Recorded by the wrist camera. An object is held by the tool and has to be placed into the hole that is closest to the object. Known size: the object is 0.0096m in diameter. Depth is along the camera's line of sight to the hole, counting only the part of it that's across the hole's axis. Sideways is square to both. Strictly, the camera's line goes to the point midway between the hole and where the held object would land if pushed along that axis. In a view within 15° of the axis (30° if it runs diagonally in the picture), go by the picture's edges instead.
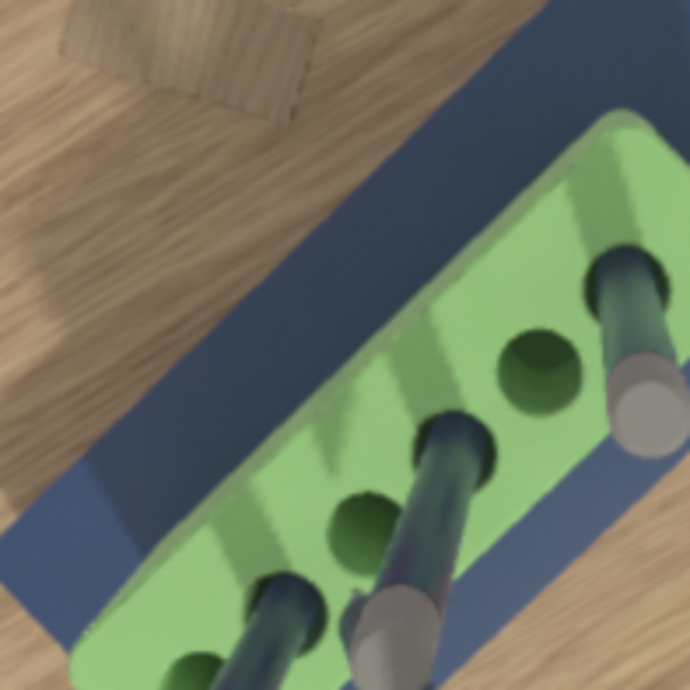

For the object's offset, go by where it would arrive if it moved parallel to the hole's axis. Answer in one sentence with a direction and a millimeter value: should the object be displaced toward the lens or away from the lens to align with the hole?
It should be displaced 3.8 mm toward the lens.

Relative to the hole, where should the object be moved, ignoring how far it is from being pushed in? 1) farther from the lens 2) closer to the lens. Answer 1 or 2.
2

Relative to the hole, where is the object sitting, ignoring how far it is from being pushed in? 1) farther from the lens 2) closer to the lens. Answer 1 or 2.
1

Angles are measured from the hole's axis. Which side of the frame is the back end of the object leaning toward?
Right

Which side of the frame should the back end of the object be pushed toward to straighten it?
Left
